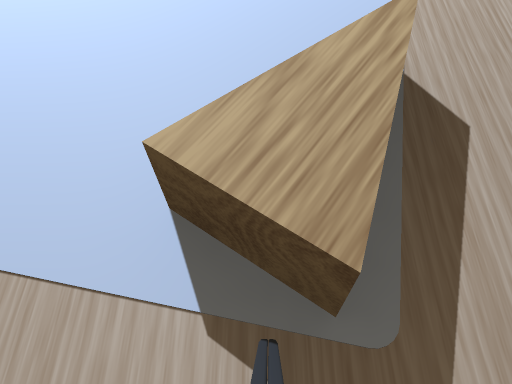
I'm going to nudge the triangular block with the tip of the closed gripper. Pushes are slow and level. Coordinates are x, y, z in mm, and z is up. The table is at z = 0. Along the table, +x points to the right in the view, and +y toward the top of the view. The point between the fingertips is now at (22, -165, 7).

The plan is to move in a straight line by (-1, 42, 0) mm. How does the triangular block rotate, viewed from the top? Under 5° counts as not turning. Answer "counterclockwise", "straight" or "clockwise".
clockwise

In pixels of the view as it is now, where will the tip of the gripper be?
(264, 213)

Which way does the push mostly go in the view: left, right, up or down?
up

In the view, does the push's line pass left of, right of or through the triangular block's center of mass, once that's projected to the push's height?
Left of it
